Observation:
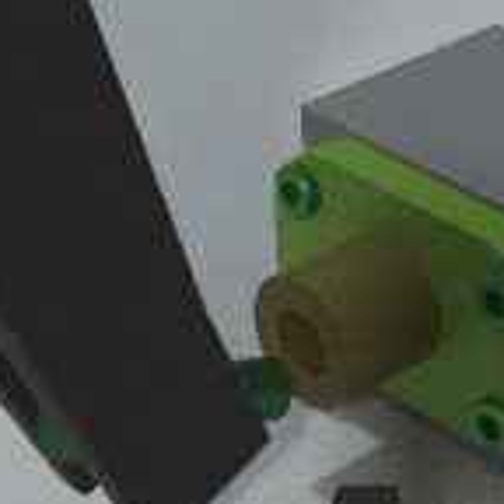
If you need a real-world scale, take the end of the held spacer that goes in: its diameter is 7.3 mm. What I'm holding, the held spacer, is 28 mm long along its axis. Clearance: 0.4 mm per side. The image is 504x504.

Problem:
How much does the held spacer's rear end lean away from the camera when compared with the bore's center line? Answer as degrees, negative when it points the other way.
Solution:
-14
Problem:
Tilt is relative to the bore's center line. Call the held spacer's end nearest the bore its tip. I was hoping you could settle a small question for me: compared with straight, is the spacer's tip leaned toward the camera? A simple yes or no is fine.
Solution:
No
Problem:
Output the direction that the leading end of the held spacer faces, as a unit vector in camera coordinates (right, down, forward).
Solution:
[0.62, -0.17, 0.76]
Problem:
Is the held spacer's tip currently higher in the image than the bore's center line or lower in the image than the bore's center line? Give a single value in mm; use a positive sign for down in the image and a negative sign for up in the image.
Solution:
3
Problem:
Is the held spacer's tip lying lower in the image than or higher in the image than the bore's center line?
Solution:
lower
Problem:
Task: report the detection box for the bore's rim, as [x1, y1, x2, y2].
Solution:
[277, 310, 326, 378]
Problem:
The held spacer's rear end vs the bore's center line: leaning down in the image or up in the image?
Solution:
up
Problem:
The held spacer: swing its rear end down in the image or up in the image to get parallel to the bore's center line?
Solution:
down
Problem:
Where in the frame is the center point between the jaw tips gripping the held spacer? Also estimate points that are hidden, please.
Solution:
(164, 457)
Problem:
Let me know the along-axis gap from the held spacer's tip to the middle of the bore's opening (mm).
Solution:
5 mm
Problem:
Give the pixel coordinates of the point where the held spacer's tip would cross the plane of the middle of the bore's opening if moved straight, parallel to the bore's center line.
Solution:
(305, 369)
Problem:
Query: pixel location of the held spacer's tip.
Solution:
(268, 389)
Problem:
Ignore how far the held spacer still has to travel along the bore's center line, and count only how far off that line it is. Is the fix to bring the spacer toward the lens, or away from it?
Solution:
Toward the lens, 2 mm.
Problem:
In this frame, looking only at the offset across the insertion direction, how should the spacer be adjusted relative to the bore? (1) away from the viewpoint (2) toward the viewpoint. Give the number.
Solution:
2
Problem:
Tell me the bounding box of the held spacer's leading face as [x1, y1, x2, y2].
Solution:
[245, 356, 292, 422]
